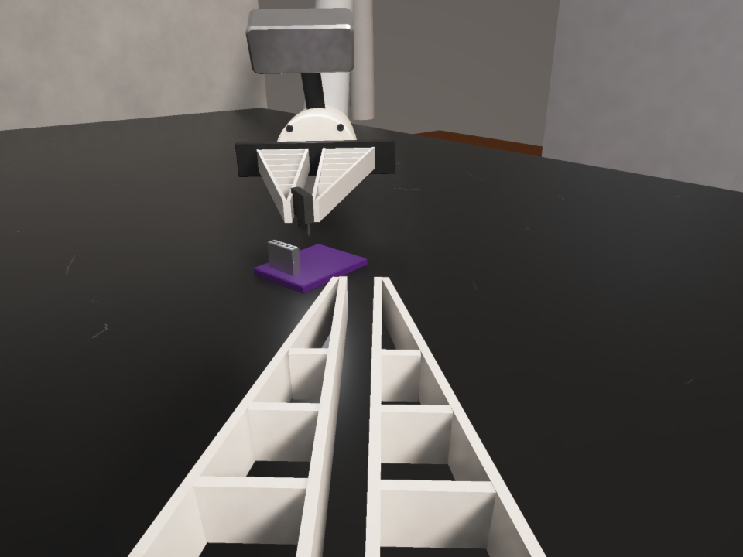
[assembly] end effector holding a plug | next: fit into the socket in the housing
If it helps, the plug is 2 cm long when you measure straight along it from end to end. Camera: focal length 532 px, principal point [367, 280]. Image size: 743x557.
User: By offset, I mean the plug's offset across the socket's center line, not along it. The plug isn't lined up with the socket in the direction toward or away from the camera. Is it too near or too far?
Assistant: Too near
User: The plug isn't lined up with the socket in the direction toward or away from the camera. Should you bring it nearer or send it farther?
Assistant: Farther
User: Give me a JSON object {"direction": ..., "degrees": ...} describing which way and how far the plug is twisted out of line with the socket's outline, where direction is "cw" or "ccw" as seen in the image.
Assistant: {"direction": "cw", "degrees": 24}
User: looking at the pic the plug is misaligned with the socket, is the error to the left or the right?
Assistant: to the right
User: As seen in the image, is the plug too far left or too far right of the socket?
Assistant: Too far right
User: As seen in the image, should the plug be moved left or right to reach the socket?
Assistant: Left
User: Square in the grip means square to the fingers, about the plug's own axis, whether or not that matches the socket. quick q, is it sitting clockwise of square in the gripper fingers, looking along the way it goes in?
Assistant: no
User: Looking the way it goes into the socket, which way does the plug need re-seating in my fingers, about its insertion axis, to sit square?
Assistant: Clockwise
